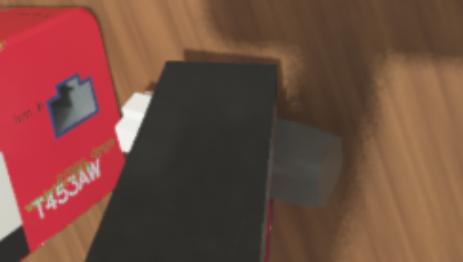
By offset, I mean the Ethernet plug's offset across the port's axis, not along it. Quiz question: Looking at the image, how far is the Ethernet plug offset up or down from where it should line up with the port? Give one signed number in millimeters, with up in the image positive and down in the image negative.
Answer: -1.5 mm

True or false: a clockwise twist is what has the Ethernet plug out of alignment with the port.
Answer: False

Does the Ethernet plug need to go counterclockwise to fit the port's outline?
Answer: No

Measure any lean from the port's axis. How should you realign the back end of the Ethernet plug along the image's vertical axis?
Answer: Tilt it up

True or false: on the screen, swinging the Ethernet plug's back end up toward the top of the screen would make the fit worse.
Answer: False

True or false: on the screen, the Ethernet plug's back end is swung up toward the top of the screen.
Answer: False

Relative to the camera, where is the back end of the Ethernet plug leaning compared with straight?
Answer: Away from the camera

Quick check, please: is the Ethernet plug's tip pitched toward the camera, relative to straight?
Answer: Yes

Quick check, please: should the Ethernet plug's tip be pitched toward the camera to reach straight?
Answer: No
